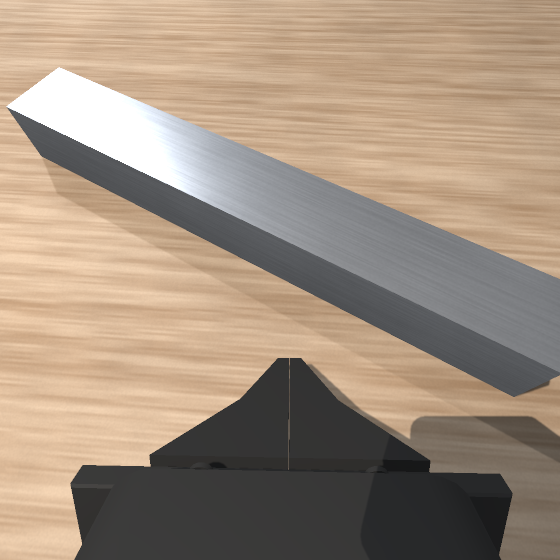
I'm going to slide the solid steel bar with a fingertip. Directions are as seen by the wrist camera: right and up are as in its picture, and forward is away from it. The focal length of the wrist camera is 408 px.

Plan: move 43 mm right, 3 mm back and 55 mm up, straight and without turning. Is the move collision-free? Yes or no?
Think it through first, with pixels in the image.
Path of the gripper's tip: (289, 368) to (418, 206)
Height above the table: 10 mm to 38 mm
After 34 mm, a finger hits the solid steel bar at (363, 279).
Answer: No
